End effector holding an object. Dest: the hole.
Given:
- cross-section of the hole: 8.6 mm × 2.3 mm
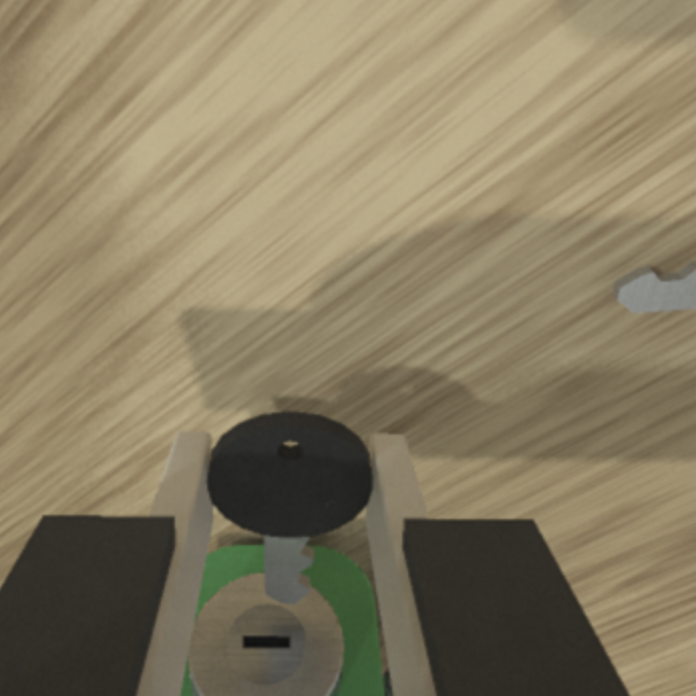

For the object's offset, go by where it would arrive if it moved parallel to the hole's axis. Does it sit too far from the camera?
Yes.

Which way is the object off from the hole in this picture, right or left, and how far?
Right, 4.0 mm

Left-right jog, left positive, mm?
4.0 mm

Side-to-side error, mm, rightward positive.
4.0 mm
